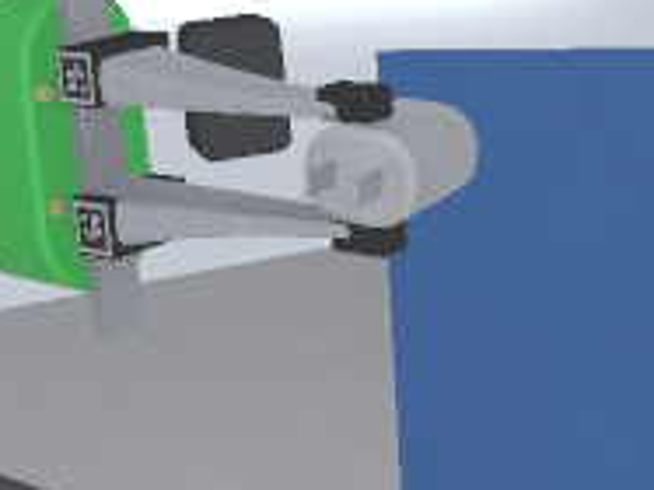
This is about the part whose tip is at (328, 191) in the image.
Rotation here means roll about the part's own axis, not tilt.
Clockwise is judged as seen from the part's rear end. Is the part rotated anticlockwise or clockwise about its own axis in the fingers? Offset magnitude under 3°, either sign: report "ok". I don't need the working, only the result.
Anticlockwise

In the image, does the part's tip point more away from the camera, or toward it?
Toward
